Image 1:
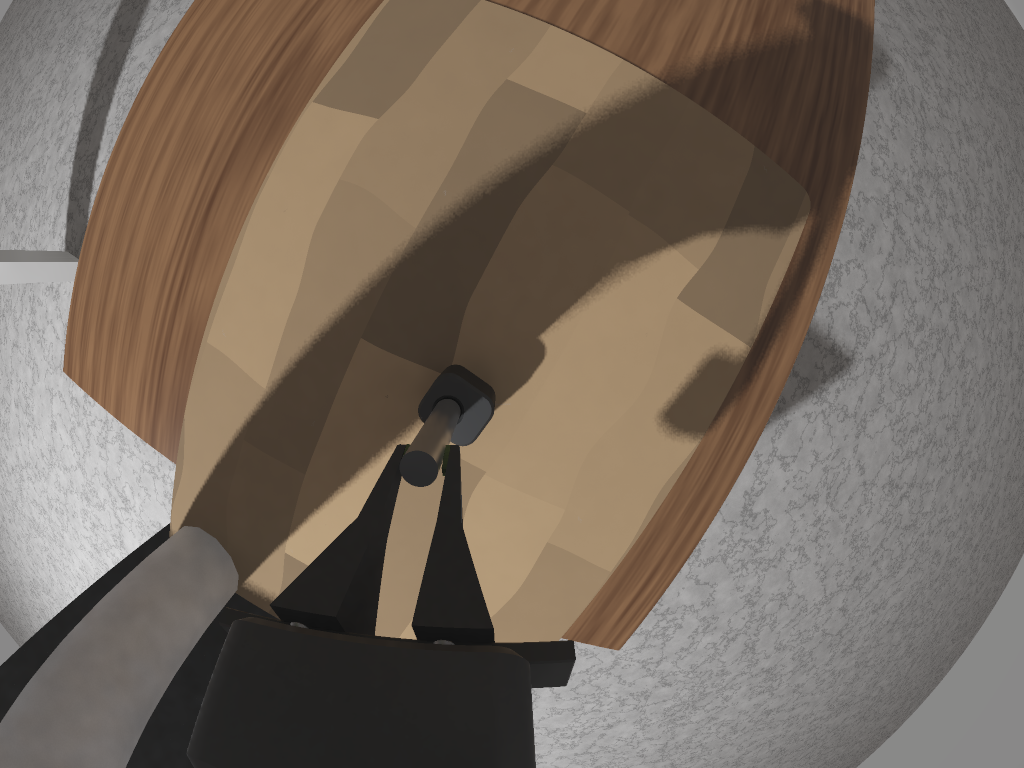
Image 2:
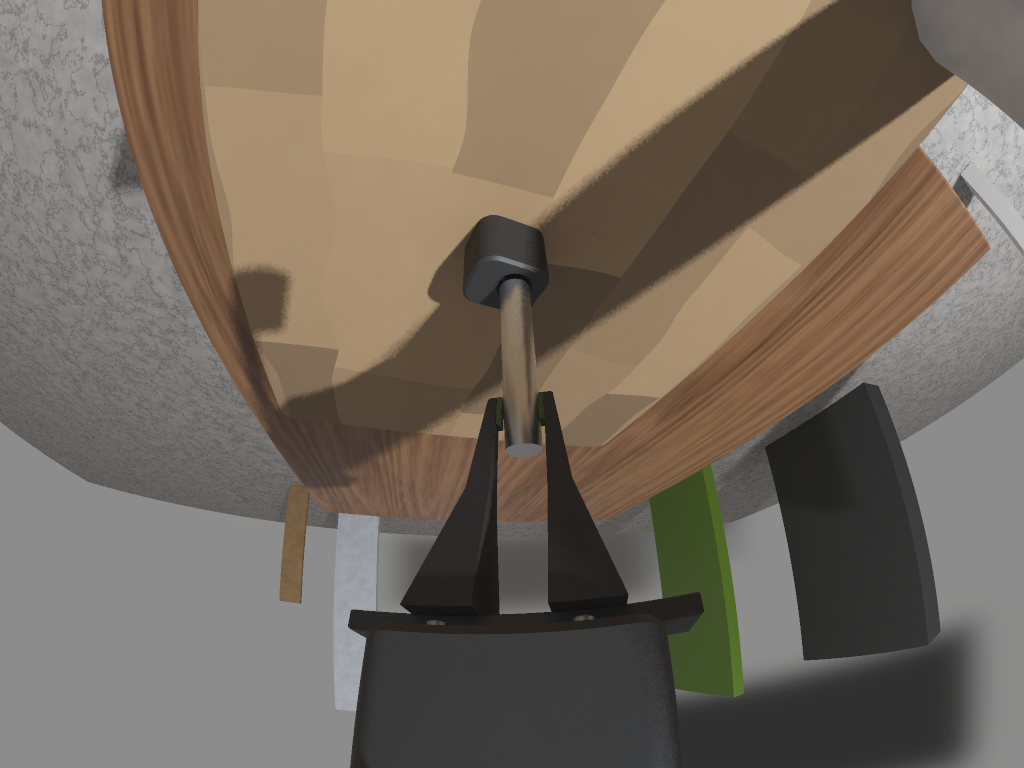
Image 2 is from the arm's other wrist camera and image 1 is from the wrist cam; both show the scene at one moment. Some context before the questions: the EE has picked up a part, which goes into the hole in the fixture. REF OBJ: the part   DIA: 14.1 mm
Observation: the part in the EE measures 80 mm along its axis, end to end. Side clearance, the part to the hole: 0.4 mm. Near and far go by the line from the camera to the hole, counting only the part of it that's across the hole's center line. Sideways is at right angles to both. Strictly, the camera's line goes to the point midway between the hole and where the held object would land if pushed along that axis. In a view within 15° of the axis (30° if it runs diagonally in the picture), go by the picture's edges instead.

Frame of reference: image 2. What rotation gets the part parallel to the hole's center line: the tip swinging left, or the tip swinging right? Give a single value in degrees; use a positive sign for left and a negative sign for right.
0
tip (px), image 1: (447, 411)
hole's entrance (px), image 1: (448, 411)
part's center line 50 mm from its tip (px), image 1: (432, 441)
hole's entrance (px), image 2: (514, 286)
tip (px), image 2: (514, 289)
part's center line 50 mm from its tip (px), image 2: (519, 379)
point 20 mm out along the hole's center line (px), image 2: (515, 319)
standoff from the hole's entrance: 1.4 mm
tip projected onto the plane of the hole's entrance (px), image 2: (514, 287)
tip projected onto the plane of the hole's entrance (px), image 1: (447, 410)
